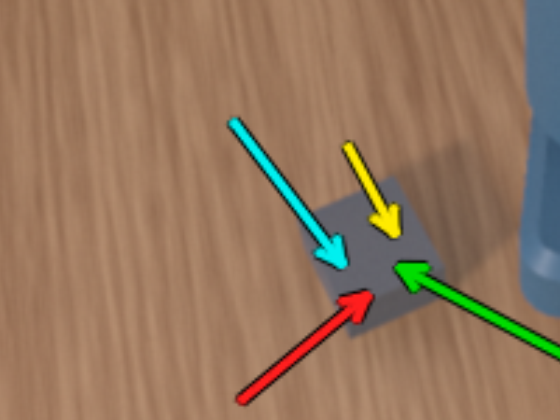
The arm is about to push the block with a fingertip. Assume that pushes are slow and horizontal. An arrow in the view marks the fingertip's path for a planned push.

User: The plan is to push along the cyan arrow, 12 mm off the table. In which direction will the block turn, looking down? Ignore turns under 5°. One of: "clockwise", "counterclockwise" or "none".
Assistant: counterclockwise
